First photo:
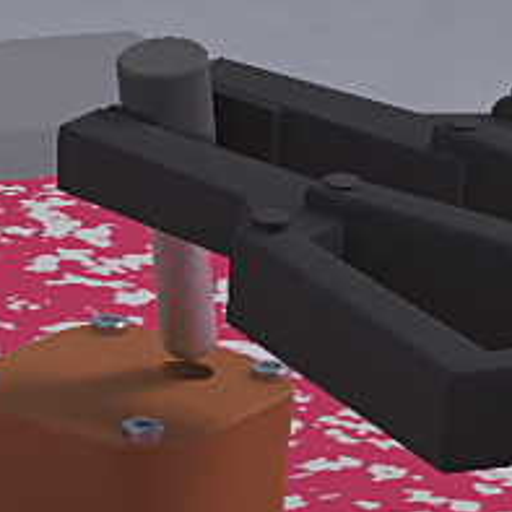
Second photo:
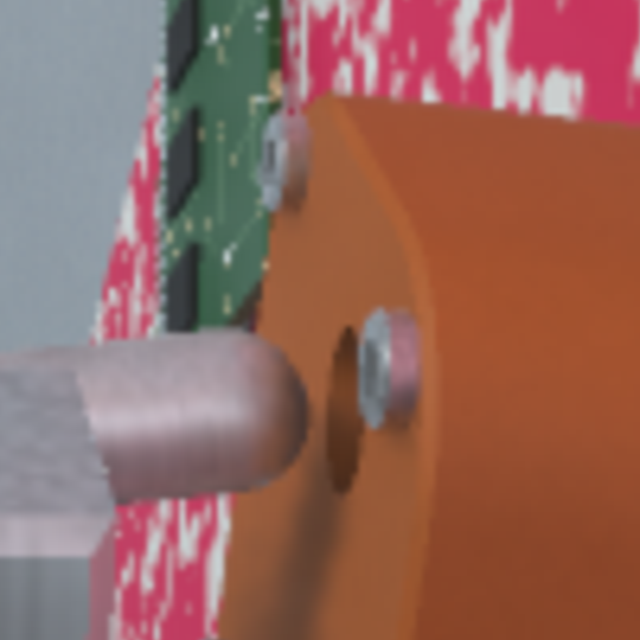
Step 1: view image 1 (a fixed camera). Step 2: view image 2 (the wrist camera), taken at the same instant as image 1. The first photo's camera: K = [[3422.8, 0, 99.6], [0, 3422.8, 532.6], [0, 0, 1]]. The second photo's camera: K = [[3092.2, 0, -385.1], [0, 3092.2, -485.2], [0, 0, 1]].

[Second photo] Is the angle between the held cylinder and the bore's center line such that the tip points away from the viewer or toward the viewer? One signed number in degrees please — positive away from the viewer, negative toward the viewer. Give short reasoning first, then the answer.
If it were straight, the held cylinder would be seen about 78° from end-on
It's seen about 84° from end-on
Its back end leans 84 - 78 = 6° away from the viewer, so its tip points toward the viewer
So: -6
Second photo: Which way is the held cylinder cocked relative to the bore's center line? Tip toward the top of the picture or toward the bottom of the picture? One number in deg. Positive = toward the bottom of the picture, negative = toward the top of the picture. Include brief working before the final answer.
Tip at [307, 402]
10 mm back along its center line: [106, 423]
If it were straight, that would be at [107, 379]
The difference has a component of 43.3 px toward the bottom of the picture
At about 20.7 px/mm, that's 43.3 / 20.7 = 2.1 mm
Its back end leans asin(2.1 / 10) = 12° that way, so its tip points toward the top of the picture
So: -12
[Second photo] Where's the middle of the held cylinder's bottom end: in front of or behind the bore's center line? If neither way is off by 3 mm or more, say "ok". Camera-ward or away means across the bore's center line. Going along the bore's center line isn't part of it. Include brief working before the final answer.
The second photo: tip at [307, 402], bore at [345, 411]
The first photo: tip at [190, 357], bore at [185, 370]
Let g be the gap along the axis, d the offset away from the second photo's camera, and s the offset downward in the second photo
s ≈ -0.2 mm
In the second photo it looks 1.8 mm out along the axis: 0.97 g + 0.23 d = 1.8
In the first photo it looks 0.6 mm across the axis (right is positive): -0.99 d - 0.16 s = 0.6
Solving: g = 2.0 mm, d = -0.6 mm
So: ok
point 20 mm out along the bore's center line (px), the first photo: [195, 234]
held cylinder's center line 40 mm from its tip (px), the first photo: [166, 98]
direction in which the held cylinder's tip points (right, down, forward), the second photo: [0.99, -0.13, -0.08]
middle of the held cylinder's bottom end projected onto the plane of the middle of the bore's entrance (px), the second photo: [348, 406]
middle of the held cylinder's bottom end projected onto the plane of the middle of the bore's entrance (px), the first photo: [189, 370]
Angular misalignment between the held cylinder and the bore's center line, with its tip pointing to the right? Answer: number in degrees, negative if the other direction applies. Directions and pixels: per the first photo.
8
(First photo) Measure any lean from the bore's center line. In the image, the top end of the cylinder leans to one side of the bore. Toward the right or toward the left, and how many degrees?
Toward the left, 8°
